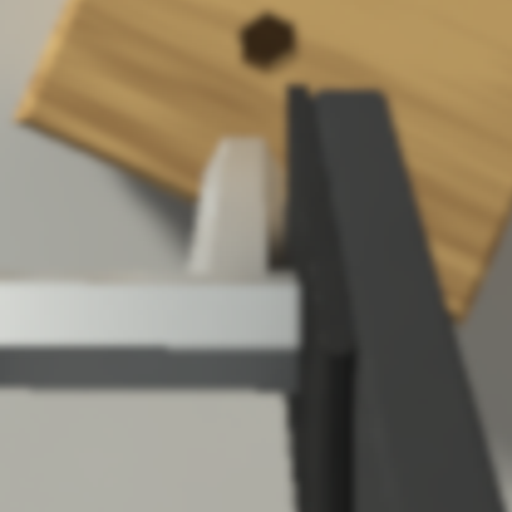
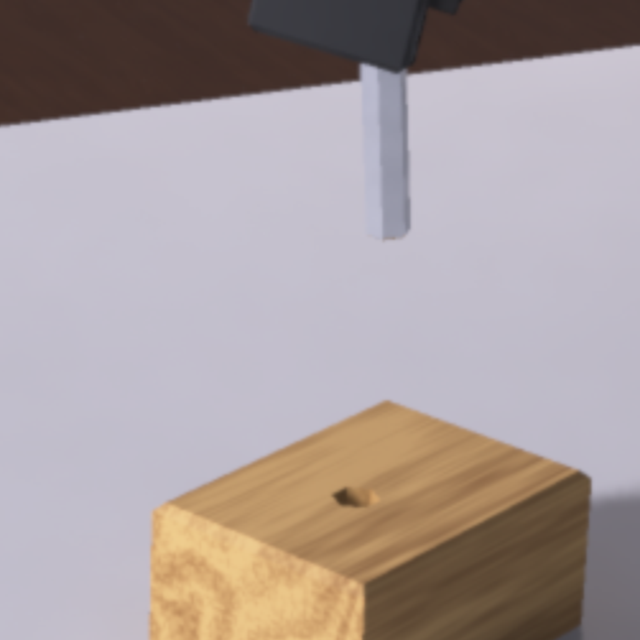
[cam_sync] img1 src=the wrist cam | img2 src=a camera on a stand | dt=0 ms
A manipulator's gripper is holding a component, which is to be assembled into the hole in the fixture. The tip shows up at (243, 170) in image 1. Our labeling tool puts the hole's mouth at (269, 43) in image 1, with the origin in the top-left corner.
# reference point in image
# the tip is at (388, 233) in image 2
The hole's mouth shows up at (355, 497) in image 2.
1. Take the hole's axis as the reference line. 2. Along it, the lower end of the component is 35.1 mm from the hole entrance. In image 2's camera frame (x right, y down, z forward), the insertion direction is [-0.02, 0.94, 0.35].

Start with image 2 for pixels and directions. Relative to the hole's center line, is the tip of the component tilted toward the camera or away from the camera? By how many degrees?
Away, 1°

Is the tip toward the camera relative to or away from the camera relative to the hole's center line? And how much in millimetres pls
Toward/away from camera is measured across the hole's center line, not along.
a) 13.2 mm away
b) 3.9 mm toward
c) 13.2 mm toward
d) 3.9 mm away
b

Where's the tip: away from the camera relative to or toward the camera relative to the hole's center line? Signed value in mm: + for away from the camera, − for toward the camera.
-3.9

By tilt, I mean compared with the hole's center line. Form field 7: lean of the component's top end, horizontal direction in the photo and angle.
Left, 4°

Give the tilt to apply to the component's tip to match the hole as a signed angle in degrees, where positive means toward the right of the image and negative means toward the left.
-4°

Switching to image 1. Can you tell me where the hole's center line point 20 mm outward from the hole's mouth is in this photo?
(280, 84)

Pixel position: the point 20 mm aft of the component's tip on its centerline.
(241, 225)

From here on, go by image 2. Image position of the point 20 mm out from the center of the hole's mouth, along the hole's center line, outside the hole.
(362, 341)

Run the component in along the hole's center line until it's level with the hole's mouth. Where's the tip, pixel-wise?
(375, 513)

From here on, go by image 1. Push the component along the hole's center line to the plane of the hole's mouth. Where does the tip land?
(232, 80)

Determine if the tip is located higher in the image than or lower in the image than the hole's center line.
Lower
